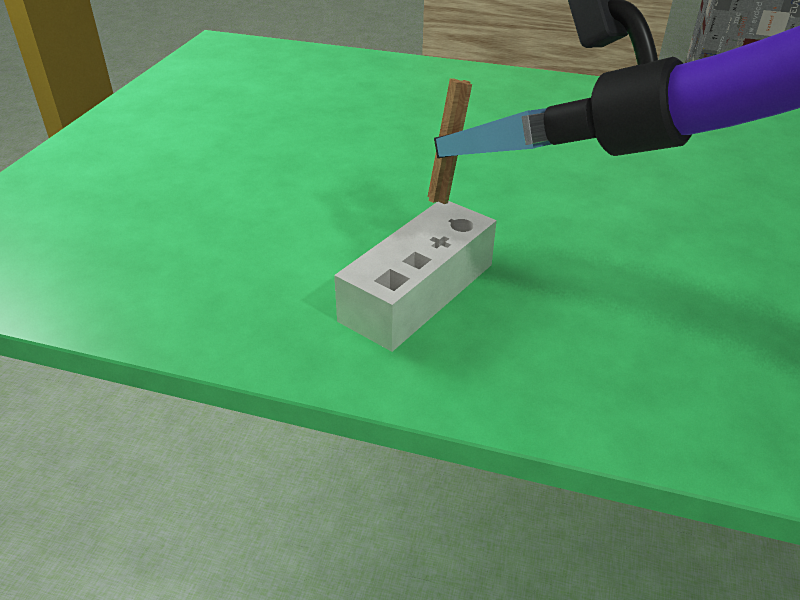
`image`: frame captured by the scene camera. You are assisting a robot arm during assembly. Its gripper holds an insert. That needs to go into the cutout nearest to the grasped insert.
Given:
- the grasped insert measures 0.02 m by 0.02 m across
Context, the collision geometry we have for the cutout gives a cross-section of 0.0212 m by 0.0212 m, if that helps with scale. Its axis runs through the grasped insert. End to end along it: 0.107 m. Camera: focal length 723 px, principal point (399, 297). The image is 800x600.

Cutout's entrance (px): (440, 242)
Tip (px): (437, 200)
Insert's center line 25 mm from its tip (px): (442, 174)
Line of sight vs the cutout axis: 55°
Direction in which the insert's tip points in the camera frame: [-0.16, 0.87, 0.46]
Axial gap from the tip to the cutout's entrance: 44.5 mm
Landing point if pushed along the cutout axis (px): (435, 240)
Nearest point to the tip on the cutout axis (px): (442, 202)

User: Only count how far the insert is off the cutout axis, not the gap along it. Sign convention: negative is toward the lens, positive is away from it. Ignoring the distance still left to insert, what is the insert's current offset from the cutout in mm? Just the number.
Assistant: 3.2

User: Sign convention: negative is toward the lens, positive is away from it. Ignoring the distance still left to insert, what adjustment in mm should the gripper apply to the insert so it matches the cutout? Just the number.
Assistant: -3.2

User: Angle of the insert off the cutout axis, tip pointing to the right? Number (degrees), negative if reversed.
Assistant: -8

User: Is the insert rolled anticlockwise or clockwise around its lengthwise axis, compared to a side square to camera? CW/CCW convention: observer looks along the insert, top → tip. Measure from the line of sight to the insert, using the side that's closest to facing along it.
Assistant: Clockwise

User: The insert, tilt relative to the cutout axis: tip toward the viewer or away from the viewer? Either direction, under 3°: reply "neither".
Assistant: Toward

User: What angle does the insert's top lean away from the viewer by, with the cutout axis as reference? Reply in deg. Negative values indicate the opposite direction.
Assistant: +12
